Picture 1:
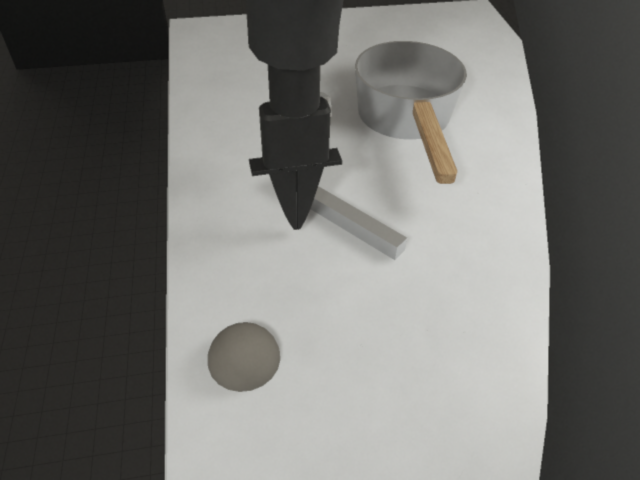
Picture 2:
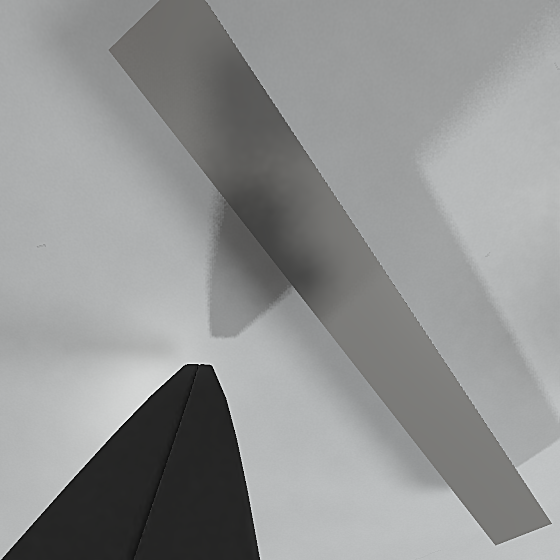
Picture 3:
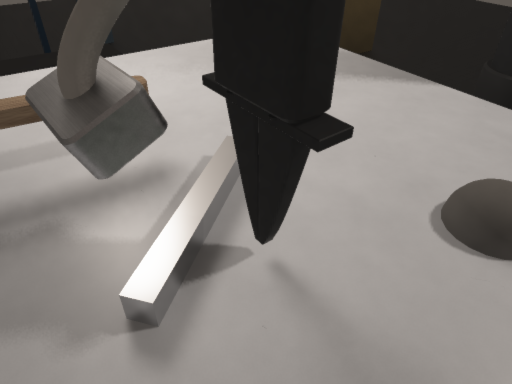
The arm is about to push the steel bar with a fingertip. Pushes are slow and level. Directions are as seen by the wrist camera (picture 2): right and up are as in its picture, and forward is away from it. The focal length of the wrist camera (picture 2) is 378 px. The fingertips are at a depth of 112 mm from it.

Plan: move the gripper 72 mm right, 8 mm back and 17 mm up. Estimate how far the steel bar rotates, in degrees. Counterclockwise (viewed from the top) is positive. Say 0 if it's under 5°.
0

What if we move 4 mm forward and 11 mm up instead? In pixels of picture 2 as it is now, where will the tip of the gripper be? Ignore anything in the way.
[202, 333]

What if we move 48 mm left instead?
[37, 373]
